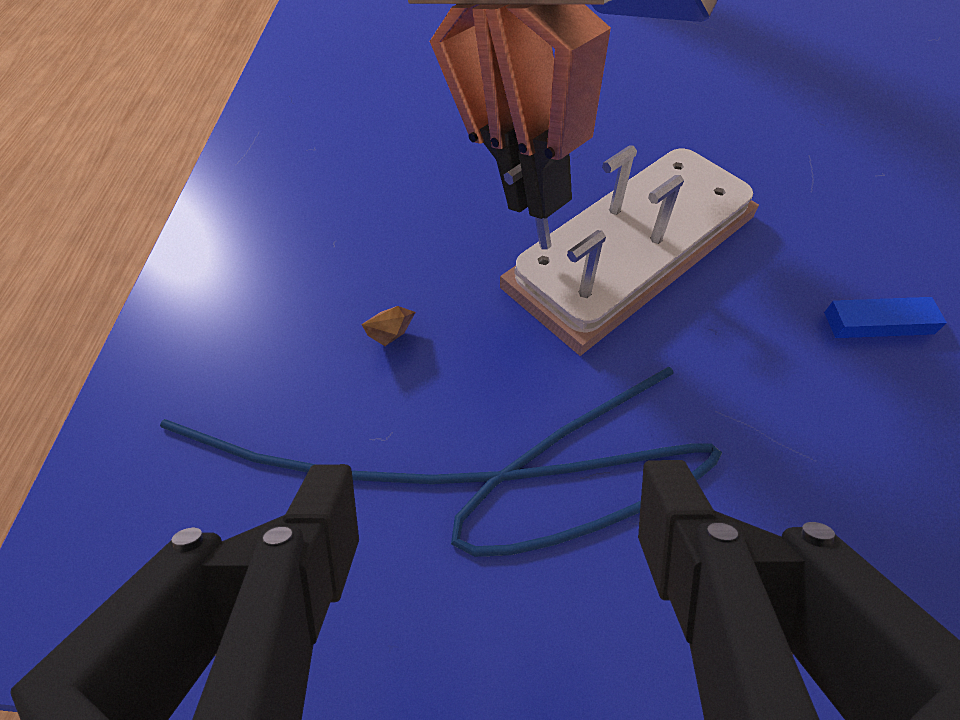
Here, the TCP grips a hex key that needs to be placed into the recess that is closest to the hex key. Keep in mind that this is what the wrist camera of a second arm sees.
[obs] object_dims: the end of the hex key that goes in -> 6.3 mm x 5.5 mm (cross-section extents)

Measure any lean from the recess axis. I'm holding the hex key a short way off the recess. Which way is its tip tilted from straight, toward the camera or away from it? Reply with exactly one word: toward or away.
toward
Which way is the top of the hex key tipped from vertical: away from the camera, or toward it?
away
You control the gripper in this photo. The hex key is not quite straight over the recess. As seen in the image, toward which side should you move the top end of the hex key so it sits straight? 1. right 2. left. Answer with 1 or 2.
1
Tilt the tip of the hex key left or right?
Left
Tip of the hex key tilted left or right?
Right
